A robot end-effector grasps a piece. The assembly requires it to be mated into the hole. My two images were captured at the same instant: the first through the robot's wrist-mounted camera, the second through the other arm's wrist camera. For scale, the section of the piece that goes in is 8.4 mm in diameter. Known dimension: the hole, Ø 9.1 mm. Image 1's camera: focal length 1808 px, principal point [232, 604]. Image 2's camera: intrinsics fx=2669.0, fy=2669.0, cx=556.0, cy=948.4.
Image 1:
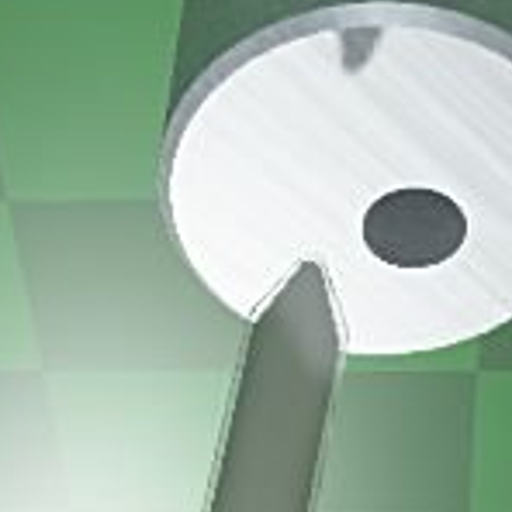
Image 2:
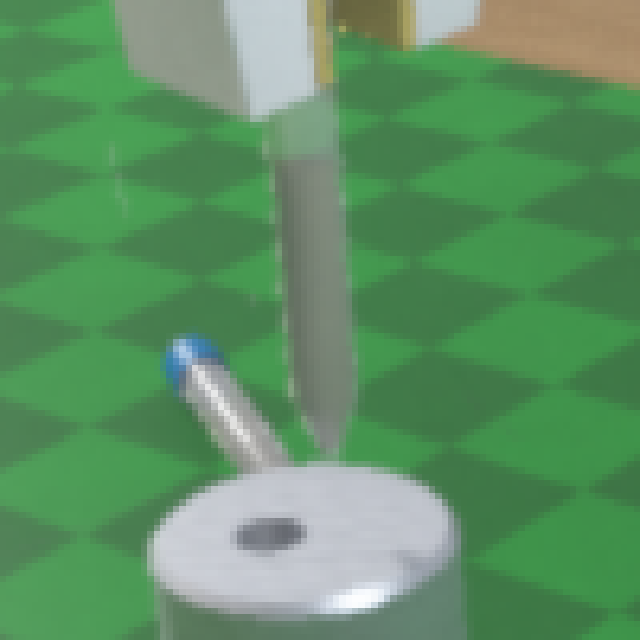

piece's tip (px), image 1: [312, 260]
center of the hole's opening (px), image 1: [414, 228]
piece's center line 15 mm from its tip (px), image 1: [282, 401]
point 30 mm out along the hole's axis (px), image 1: [410, 487]
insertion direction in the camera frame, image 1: [0.07, -0.79, 0.61]
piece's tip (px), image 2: [330, 456]
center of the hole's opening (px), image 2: [269, 534]
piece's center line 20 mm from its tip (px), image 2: [315, 291]
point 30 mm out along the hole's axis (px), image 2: [241, 301]
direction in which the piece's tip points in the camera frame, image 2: [0.04, 0.88, 0.47]
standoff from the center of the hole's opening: 0.0080 m
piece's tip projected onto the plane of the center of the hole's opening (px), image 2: [336, 515]
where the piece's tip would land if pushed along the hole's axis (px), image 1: [316, 198]
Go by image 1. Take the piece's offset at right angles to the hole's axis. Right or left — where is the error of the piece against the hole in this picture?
Left
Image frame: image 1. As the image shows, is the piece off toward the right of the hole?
No
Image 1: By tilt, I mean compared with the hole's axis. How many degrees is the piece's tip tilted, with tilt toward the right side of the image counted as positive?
6°
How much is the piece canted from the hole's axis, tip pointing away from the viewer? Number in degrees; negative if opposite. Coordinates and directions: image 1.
-6
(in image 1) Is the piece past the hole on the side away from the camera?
No
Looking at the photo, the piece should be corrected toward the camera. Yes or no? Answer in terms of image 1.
No
